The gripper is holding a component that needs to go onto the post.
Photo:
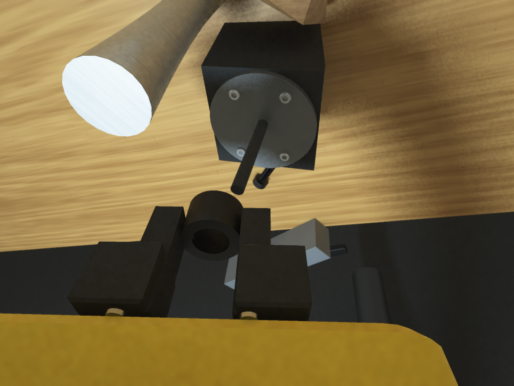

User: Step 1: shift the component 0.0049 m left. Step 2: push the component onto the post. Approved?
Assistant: No. That move goes the wrong way. Tilt the component's tail end 8° left and 11° farther from the camera, pivoting on its leading end. Shift the component 0.0049 m right. Then slide it straight on.

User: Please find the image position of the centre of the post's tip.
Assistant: [237, 190]

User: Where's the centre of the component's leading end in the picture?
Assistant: [216, 211]

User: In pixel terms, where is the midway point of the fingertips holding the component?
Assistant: [214, 219]

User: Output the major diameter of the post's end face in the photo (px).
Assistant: 14

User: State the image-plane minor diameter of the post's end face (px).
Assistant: 9

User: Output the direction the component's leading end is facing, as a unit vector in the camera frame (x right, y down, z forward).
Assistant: [0.03, -0.64, 0.77]

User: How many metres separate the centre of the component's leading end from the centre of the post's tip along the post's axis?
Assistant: 0.0143 m

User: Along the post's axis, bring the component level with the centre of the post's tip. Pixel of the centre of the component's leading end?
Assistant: [226, 188]

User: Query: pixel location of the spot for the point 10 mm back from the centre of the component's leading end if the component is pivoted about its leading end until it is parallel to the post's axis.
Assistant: [209, 229]
